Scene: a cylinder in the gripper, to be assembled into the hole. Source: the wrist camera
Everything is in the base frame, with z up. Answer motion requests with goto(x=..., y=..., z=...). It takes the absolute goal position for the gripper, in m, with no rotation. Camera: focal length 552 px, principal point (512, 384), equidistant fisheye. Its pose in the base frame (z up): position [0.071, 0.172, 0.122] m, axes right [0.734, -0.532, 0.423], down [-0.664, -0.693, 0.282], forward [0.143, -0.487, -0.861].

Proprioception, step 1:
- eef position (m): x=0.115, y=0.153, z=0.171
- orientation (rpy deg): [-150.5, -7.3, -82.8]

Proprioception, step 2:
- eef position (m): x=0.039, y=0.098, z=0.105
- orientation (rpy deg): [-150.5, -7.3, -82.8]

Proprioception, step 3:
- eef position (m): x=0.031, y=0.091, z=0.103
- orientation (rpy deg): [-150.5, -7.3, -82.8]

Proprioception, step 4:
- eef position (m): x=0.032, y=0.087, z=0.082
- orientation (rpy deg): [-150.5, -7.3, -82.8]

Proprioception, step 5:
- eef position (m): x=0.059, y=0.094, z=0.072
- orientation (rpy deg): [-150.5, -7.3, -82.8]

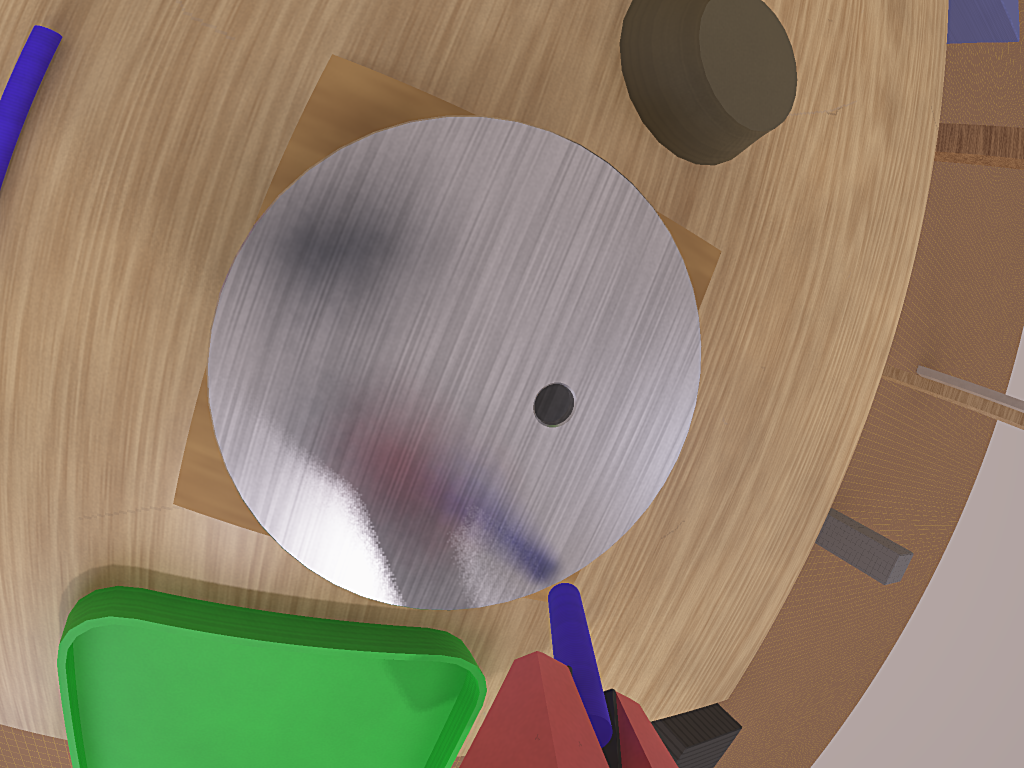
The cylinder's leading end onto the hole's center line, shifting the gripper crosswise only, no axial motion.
goto(x=0.085, y=0.130, z=0.069)

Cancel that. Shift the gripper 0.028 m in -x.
goto(x=0.031, y=0.094, z=0.072)

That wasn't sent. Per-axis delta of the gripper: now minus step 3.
x=0.028, y=0.003, z=-0.031
